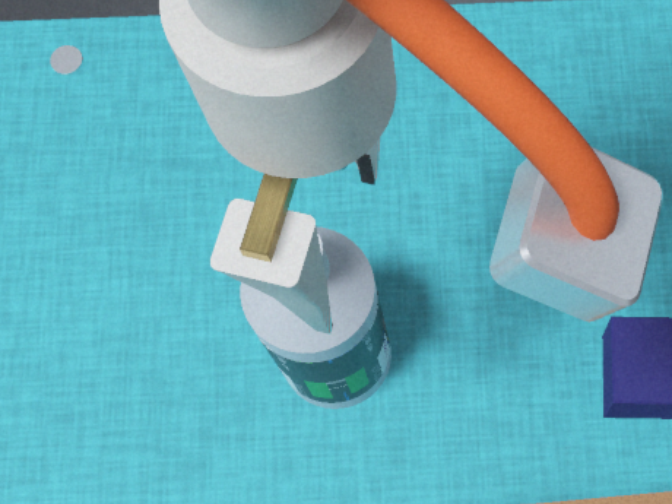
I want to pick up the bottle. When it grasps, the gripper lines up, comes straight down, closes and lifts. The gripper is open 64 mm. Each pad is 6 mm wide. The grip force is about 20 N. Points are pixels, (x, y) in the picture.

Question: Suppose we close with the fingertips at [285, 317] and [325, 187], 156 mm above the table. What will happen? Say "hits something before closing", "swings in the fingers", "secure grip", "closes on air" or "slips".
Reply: secure grip
